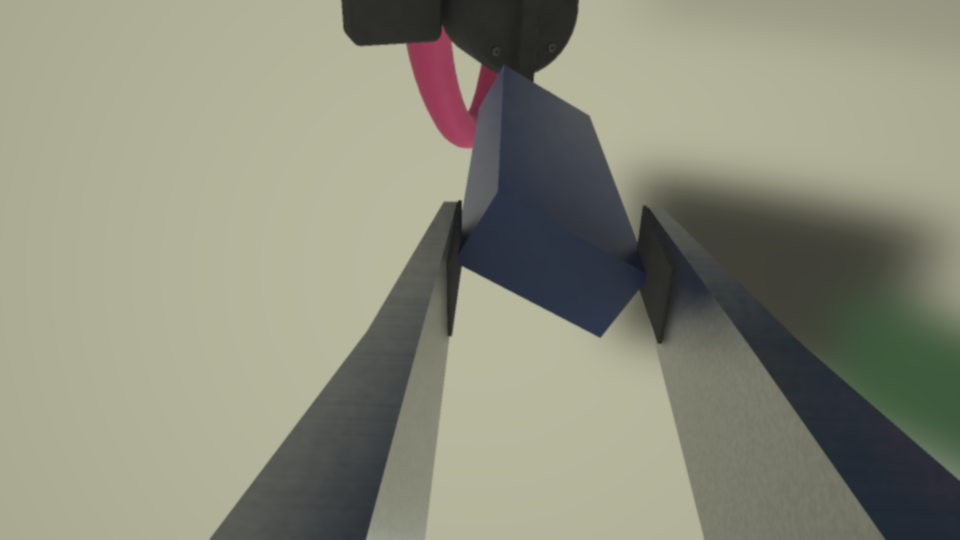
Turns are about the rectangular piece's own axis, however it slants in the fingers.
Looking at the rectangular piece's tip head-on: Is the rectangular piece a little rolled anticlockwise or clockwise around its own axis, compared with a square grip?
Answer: anticlockwise
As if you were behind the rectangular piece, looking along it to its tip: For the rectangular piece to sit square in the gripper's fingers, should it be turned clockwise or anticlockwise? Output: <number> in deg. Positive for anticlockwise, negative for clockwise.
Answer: +28.8
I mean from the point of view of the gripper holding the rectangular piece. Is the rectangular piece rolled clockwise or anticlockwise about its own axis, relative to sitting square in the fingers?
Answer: clockwise
